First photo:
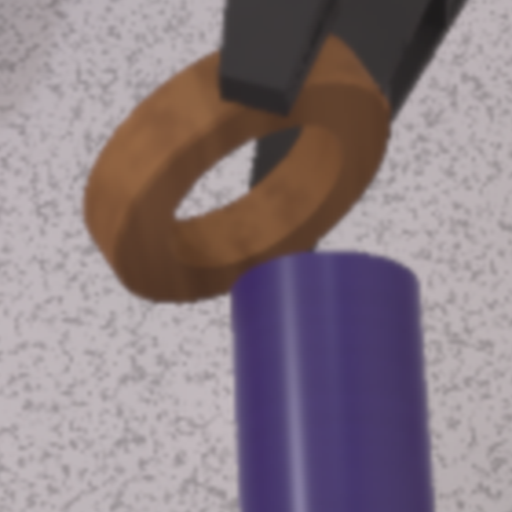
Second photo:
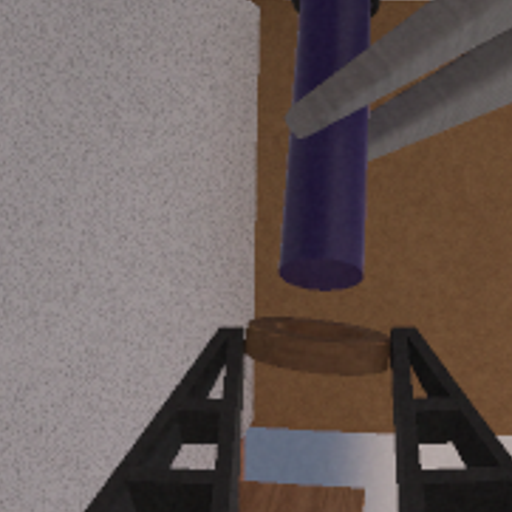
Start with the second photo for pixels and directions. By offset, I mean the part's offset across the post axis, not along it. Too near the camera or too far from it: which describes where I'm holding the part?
Too far from it.

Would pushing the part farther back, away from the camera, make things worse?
Yes

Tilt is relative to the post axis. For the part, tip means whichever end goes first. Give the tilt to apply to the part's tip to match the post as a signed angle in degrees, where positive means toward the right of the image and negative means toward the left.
-3.7°

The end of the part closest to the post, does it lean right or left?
It leans right.

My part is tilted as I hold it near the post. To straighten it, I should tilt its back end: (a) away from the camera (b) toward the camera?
b
